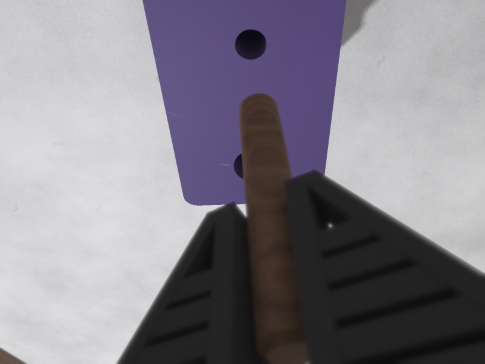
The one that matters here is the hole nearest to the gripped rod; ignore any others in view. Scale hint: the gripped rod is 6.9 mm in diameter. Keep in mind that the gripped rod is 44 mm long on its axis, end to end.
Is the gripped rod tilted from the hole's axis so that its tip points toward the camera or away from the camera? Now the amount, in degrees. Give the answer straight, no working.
1° away

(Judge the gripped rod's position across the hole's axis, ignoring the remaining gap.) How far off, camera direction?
2 mm too close to the camera.

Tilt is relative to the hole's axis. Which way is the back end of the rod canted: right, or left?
It's canted right.
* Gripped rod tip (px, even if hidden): [257, 107]
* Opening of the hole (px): [250, 44]
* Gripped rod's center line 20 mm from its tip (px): [269, 186]
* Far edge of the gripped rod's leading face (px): [258, 119]
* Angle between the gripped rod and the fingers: 1°
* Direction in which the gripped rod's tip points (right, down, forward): [-0.05, -0.67, 0.74]
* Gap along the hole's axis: 29 mm
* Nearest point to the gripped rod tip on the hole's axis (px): [253, 118]
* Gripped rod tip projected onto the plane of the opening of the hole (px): [254, 35]
